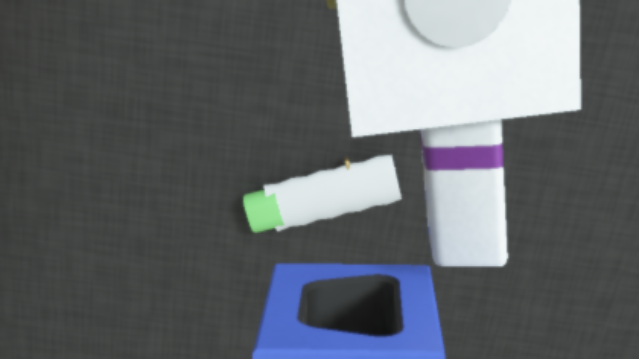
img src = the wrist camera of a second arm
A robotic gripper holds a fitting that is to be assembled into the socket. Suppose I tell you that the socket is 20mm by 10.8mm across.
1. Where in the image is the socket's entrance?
[350, 302]
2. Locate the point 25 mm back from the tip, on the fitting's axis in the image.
[451, 37]
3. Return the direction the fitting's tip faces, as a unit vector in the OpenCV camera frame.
[0.12, 0.87, 0.47]
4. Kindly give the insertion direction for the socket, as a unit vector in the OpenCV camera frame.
[0.00, 0.88, 0.47]
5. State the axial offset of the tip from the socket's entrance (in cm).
0.39 cm
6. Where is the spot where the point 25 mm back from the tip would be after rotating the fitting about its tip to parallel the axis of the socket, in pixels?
[479, 35]
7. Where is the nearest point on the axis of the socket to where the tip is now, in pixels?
[350, 271]
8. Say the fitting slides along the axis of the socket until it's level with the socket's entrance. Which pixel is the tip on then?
[463, 276]
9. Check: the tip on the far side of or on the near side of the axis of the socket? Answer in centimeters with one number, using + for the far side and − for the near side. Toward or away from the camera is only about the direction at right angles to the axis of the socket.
1.07
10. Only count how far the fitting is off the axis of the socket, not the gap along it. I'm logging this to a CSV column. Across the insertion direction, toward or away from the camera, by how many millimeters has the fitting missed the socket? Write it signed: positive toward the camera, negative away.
-10.7
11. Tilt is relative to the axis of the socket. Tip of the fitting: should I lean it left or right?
Left.
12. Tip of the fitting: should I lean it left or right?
Left.
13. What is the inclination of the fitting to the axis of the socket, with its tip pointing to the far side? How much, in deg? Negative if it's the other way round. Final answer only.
1
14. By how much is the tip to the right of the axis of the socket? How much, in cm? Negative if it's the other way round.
1.38
